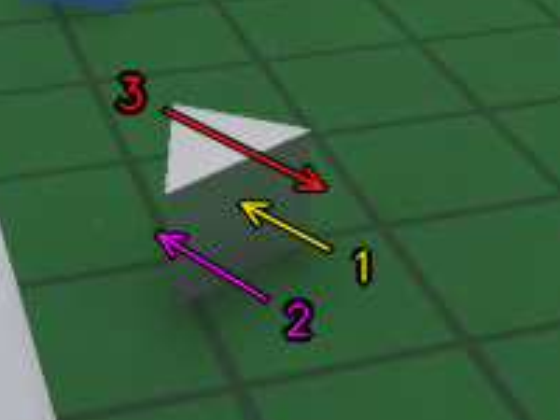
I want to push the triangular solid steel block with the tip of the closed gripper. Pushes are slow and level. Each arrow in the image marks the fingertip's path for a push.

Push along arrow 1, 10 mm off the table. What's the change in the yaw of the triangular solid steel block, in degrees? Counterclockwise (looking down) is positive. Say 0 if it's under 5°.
44
